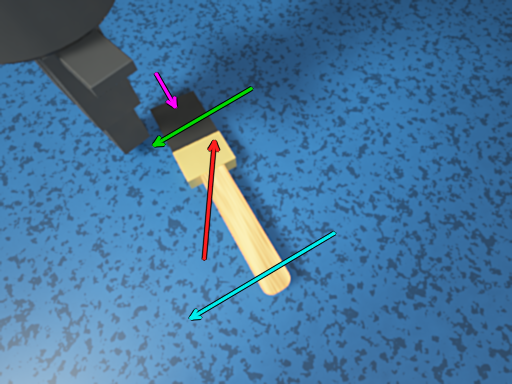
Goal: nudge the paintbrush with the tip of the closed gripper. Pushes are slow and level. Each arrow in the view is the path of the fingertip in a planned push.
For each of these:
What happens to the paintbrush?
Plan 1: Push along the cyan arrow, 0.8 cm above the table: It slides, and turns clockwise by about 40° (seen from above).
